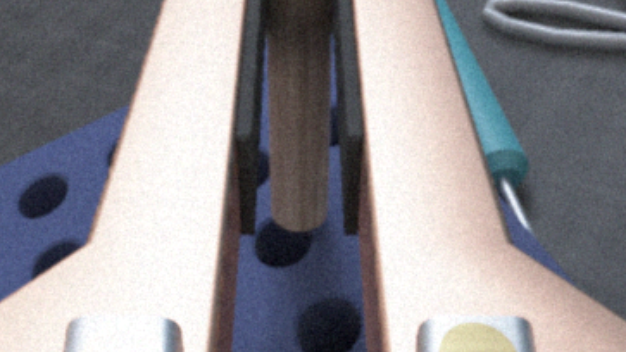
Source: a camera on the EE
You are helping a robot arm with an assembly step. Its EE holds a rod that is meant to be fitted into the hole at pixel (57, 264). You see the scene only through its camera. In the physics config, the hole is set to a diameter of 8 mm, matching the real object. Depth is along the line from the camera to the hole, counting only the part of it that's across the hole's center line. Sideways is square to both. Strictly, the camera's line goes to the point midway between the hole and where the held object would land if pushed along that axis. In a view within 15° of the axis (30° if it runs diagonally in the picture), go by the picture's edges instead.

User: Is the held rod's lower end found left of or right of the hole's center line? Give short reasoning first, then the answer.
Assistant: Tip at [299, 208], hole at [57, 264]
Gap along the axis ≈ 2.0 mm
Pushed straight in, it lands at [302, 218]
Its miss has a component of 240.0 px right
Scale that way ≈ 7.6 px/mm
Offset = 240.0 / 7.6 = 31.6 mm
Answer: Right
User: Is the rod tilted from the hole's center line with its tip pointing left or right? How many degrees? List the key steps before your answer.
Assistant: Tip at [299, 208]
30 mm back along its center line: [299, 25]
If it were straight, that would be at [237, 42]
The difference has a component of 61.9 px right
At about 8.54 px/mm, that's 61.9 / 8.54 = 7.2 mm
Its back end leans asin(7.2 / 30) = 14° that way, so its tip points left
Answer: 14° left
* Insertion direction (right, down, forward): [0.24, 0.80, 0.55]
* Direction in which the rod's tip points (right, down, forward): [0.00, 0.86, 0.51]
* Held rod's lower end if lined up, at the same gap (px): [52, 256]
